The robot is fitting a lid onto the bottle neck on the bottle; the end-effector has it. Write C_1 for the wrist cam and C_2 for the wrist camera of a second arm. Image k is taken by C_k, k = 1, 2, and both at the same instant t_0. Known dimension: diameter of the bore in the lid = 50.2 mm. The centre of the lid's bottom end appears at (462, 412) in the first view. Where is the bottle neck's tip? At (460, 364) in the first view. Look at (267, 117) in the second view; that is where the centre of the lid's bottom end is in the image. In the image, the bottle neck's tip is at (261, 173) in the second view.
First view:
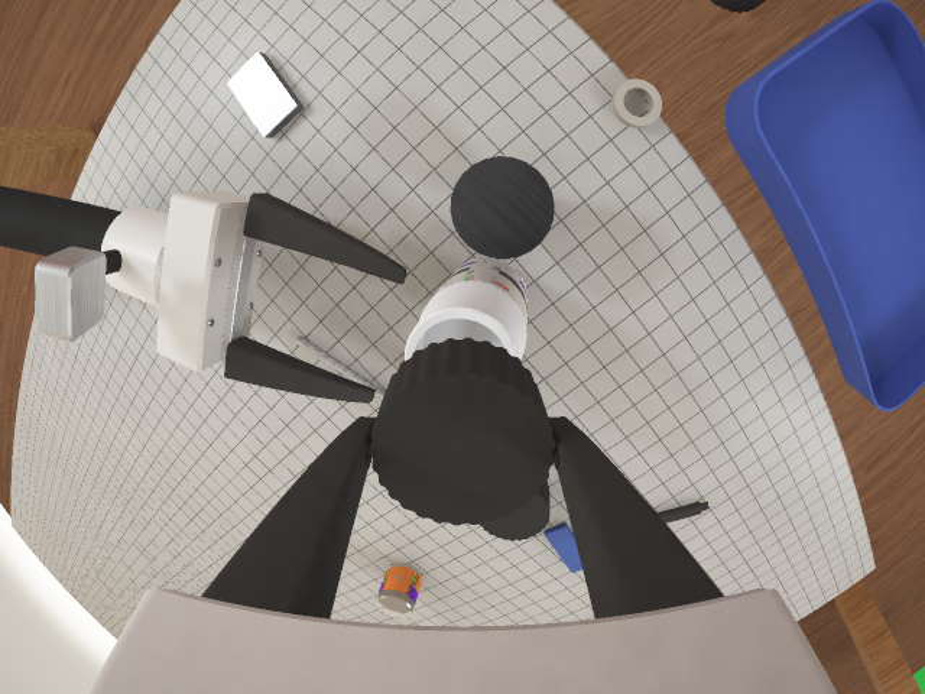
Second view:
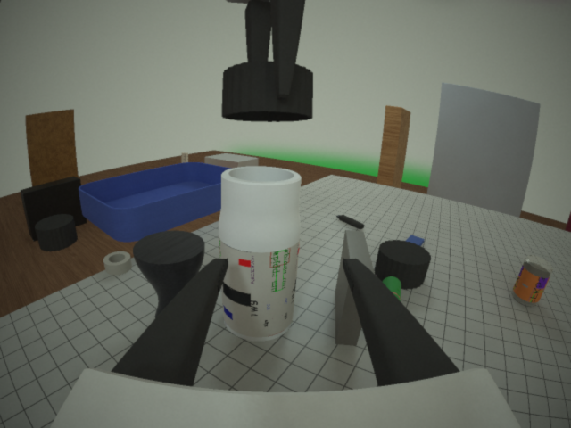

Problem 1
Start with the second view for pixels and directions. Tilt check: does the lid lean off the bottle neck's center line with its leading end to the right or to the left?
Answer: Right
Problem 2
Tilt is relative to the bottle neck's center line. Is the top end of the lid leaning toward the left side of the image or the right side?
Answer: Left side
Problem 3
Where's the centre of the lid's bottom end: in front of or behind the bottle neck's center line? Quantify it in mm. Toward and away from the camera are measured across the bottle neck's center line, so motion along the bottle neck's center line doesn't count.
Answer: Behind, 6 mm
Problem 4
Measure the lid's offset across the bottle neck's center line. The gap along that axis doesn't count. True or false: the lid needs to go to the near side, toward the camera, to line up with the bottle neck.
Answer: True
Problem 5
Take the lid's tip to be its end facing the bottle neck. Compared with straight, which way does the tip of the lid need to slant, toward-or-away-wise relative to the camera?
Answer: Away from the camera
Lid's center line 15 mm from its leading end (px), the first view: (462, 435)
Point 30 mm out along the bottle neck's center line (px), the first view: (447, 397)
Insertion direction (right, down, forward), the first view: [0.15, -0.35, 0.93]
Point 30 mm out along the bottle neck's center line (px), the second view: (263, 124)
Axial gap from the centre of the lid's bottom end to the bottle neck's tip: 34 mm
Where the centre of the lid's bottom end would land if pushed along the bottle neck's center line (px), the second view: (264, 171)
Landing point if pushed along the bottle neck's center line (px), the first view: (474, 372)
